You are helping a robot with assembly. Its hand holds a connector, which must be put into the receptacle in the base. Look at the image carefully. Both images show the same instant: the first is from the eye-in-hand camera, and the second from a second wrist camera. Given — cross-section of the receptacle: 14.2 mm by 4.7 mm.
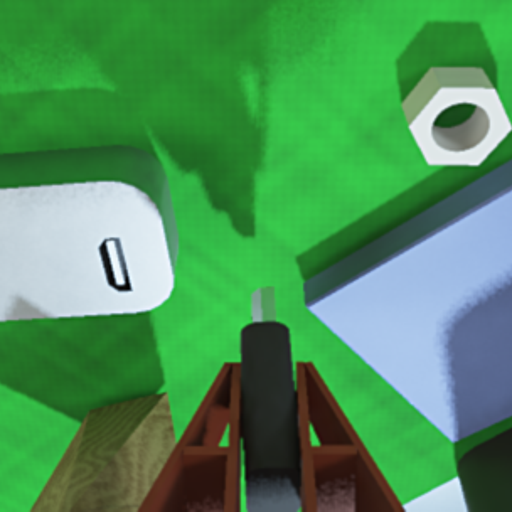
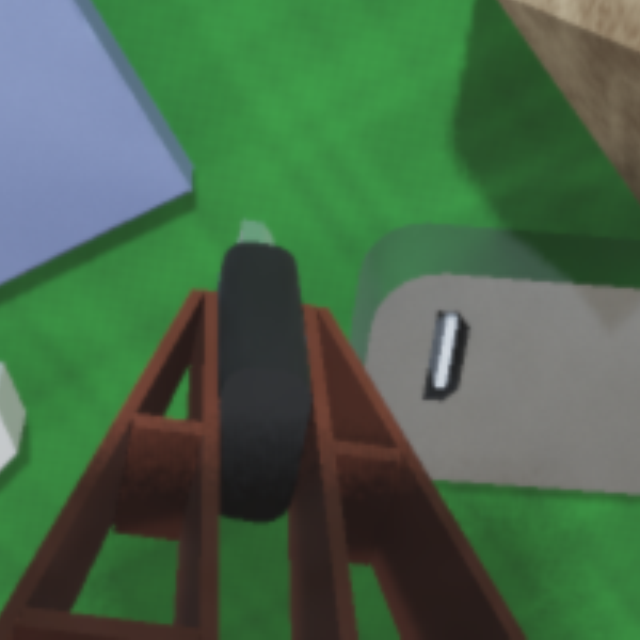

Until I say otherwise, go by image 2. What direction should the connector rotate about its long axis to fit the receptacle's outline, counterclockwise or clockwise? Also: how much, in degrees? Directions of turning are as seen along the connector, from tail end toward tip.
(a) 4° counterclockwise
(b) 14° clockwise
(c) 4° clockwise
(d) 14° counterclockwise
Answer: a
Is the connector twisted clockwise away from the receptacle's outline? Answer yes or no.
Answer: Yes
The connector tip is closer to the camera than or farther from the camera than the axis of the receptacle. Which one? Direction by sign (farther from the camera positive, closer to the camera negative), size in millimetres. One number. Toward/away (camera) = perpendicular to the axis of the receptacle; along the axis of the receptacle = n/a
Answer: -19.8
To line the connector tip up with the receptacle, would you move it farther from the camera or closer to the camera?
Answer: farther
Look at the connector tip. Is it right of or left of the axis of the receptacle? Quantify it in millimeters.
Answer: 23.6 mm left
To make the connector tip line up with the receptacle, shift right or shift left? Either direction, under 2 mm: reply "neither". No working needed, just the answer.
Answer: right
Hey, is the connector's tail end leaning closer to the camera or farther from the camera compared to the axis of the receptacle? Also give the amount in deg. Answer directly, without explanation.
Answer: 7° closer
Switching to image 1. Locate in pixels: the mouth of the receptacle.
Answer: [114, 265]
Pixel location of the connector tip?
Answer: [262, 308]
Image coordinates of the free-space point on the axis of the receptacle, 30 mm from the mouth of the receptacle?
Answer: [82, 395]
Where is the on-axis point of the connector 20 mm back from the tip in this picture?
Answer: [268, 400]
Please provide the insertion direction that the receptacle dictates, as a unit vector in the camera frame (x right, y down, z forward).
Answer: [0.01, -0.50, 0.87]
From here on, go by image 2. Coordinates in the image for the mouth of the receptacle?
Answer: [447, 357]
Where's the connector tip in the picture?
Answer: [250, 271]
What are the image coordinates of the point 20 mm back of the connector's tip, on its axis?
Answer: [253, 356]
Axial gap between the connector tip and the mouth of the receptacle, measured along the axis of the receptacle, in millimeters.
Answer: 1.9 mm
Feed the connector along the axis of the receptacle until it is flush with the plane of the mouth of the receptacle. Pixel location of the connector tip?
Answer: [250, 262]
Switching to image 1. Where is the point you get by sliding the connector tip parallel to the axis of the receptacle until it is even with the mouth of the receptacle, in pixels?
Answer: [262, 301]
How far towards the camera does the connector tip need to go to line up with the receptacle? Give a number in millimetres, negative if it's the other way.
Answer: 5.7
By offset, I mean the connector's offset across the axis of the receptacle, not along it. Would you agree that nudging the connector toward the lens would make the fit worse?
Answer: No
